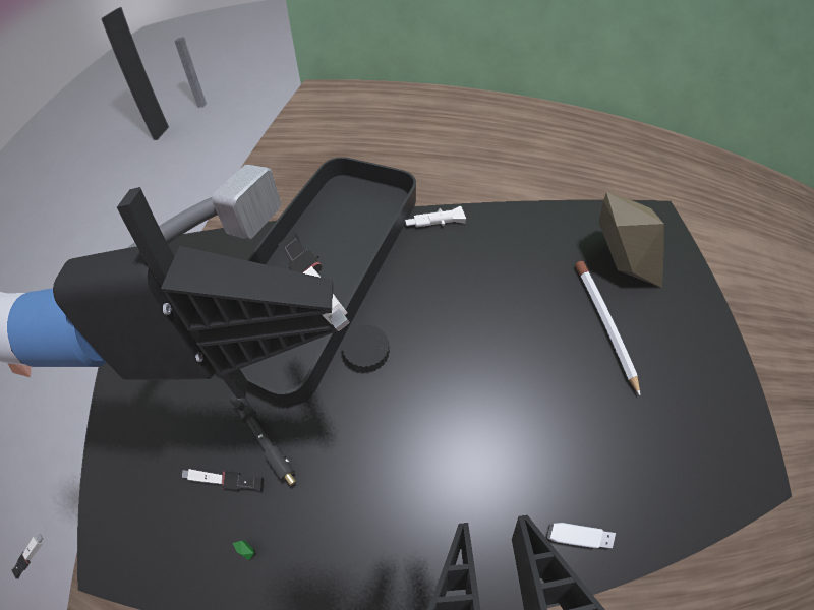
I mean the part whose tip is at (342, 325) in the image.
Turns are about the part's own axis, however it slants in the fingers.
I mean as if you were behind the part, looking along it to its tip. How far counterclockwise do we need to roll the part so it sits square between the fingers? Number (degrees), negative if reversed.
20
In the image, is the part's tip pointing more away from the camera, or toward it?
toward
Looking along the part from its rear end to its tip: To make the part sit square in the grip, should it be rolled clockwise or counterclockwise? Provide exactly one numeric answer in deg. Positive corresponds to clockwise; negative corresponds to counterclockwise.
-20
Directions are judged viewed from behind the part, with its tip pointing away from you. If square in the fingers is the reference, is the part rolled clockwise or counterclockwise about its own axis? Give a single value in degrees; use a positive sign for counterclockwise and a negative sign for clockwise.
-20
